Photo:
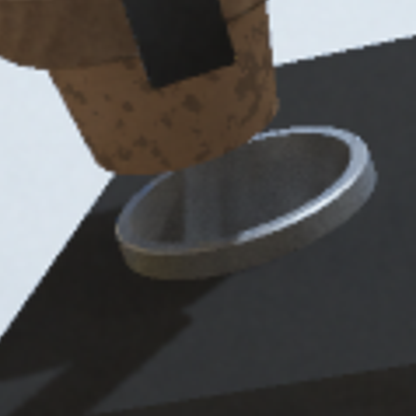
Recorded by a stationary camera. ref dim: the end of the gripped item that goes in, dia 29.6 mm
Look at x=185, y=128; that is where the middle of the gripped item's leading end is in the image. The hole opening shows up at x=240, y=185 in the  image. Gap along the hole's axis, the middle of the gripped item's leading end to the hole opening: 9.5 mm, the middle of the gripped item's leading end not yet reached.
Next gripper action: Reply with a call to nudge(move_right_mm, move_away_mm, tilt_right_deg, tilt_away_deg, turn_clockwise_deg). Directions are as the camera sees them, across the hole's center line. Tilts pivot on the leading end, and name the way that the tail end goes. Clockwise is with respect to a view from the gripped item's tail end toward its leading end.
nudge(4.3, -0.5, -2, 3, 0)

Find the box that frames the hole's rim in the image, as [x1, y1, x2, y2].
[130, 132, 351, 243]

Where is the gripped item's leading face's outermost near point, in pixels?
x=196, y=164

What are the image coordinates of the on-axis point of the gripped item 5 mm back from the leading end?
x=174, y=92

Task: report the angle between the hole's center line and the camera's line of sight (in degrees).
69

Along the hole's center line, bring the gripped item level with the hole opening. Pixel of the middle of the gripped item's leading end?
x=208, y=195

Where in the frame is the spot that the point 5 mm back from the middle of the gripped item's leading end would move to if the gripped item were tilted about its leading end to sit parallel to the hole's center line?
x=173, y=92
